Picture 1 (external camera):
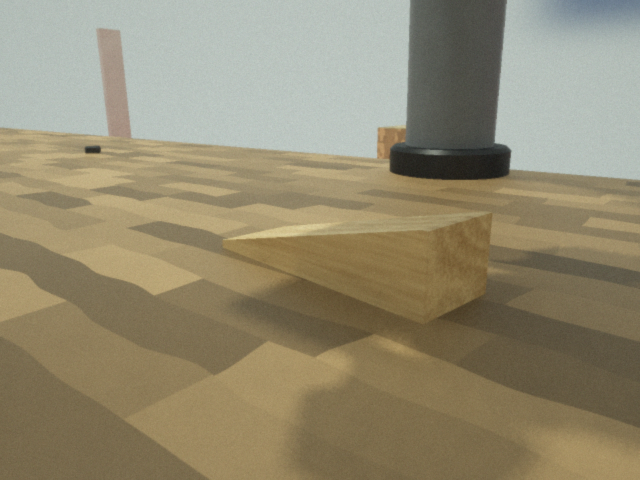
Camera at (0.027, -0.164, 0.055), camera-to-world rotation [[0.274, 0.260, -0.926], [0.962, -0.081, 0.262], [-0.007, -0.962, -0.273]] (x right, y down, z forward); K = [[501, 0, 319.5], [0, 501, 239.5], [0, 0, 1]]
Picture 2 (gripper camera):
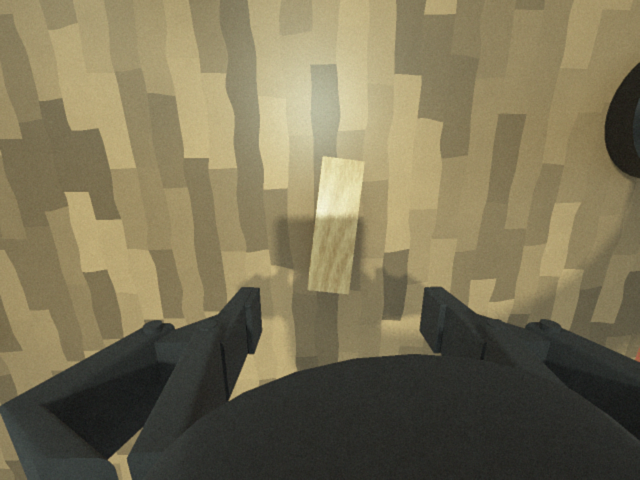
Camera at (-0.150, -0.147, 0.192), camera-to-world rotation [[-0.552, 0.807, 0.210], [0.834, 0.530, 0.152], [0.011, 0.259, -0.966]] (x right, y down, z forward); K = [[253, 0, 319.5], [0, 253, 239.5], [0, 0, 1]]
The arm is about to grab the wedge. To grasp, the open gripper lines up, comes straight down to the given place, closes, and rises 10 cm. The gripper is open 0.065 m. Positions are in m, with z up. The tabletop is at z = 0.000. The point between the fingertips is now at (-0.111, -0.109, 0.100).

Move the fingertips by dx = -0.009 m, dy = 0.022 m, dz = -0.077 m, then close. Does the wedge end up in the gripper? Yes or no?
No

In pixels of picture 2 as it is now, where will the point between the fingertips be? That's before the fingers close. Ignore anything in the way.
(364, 257)

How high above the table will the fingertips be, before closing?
0.023 m

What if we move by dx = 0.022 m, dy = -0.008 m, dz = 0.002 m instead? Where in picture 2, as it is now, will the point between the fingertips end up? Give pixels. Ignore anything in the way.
(296, 341)

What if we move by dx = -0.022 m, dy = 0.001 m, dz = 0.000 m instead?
(376, 268)
